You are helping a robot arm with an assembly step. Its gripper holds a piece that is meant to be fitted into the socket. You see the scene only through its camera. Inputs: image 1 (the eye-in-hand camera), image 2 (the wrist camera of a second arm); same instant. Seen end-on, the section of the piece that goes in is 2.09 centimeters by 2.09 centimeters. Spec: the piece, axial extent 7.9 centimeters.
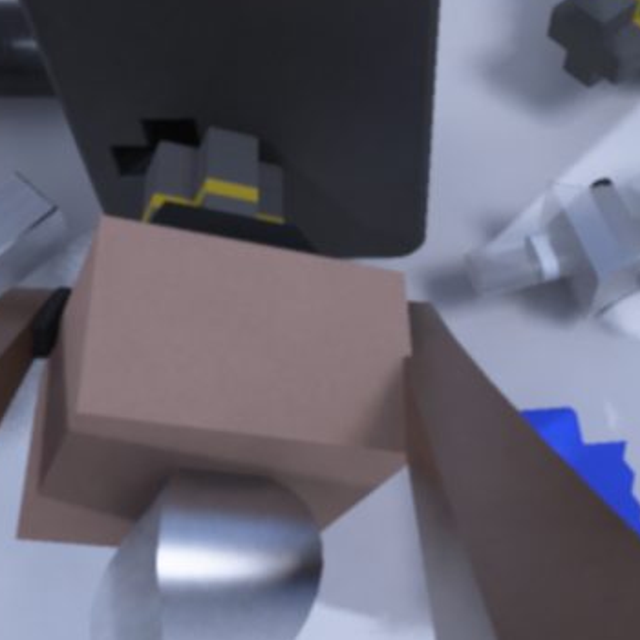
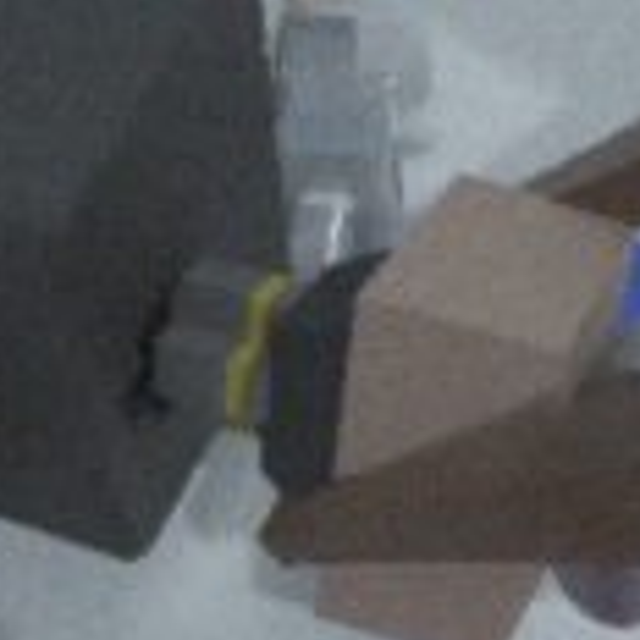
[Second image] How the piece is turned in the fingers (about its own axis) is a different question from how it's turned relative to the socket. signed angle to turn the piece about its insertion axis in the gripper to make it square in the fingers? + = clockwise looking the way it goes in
-19°
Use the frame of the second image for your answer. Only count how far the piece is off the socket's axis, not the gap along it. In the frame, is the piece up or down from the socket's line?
It's up from the line in the frame.
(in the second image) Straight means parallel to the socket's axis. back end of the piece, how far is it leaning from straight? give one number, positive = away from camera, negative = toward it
+2°
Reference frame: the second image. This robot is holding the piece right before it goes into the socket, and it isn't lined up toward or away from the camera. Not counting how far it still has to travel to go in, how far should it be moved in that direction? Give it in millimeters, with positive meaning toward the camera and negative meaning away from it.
+4 mm
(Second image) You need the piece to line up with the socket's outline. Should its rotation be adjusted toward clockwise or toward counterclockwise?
It should be adjusted toward counterclockwise.
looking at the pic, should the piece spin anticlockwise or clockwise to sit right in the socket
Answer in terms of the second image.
anticlockwise
